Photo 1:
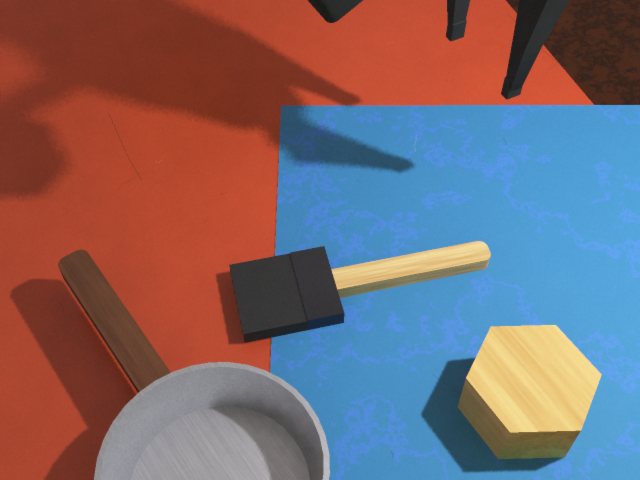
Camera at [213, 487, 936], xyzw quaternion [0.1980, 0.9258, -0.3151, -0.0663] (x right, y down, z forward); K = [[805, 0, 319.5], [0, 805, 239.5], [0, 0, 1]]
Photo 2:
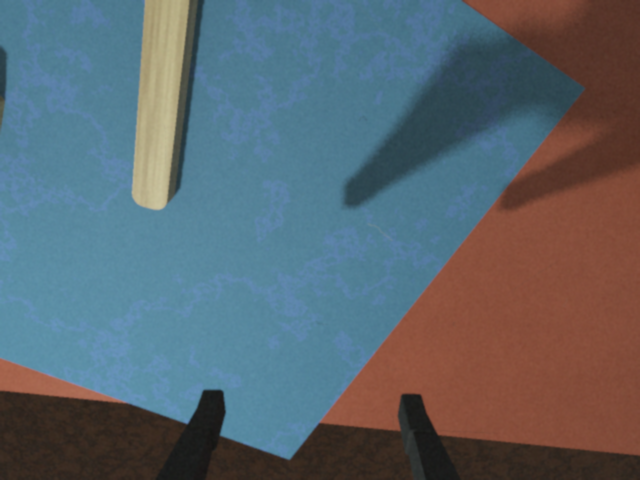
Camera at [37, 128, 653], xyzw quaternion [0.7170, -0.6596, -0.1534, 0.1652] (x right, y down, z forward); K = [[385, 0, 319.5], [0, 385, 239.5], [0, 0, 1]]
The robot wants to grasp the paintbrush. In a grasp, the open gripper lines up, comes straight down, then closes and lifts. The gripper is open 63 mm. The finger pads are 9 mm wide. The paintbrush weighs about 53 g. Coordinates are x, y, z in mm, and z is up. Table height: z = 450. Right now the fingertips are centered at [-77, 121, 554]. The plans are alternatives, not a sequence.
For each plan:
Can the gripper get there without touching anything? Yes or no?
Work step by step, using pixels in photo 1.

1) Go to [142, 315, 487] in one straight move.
Path of the gripper's tip: [481, 64] to [312, 455]
Height above the table: 104 mm to 37 mm
After 282 mm, a finger hits the pan at [292, 387].
Answer: No

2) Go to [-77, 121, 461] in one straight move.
Path of the gripper's tip: [481, 64] to [463, 154]
Height above the table: 104 mm to 11 mm
Nothing is in the way.
Answer: Yes
